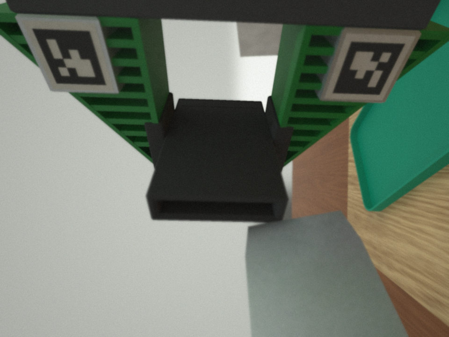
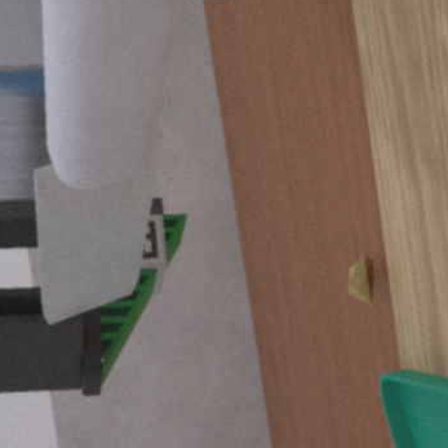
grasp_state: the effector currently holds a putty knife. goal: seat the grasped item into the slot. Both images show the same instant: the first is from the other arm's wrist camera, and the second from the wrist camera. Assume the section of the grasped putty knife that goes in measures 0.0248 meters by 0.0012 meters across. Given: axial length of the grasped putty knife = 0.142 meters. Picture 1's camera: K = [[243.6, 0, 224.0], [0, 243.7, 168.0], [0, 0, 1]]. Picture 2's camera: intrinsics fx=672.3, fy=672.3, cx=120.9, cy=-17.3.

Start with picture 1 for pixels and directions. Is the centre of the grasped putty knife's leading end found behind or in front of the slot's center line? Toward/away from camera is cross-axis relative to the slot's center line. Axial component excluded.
behind

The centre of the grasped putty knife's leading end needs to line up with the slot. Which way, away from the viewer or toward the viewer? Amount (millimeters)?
5.4 mm toward

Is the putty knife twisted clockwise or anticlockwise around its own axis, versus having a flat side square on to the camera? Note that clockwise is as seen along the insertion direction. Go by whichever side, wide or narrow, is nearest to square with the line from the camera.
clockwise

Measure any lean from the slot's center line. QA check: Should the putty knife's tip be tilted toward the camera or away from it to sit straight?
The tip should be tilted 2° away from the camera.

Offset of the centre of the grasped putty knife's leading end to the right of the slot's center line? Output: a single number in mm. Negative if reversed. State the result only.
+17.7

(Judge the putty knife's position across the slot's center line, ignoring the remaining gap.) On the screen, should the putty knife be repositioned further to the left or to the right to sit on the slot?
It should be repositioned further to the left.

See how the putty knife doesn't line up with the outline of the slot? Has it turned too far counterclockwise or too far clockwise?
counterclockwise

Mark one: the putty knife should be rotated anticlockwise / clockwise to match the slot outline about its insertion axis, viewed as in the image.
clockwise
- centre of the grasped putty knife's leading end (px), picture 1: (292, 219)
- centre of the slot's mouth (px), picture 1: (217, 210)
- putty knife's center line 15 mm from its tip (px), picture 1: (309, 281)
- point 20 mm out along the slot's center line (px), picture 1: (214, 298)
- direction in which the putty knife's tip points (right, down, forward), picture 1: [-0.01, -0.67, 0.74]
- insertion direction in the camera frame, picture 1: [0.00, -0.64, 0.77]
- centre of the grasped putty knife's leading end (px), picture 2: (90, 308)
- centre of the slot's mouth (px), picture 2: (19, 304)
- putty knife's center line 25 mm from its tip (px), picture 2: (93, 266)
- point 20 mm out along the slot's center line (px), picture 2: (14, 269)
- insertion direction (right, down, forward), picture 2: [-0.04, 0.74, 0.67]
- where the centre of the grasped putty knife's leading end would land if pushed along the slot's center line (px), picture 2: (90, 309)
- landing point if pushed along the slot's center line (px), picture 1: (292, 217)

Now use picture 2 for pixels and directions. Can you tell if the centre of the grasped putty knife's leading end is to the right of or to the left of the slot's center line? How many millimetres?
18.2 mm right

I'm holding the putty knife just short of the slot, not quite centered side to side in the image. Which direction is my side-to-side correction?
Leftward.
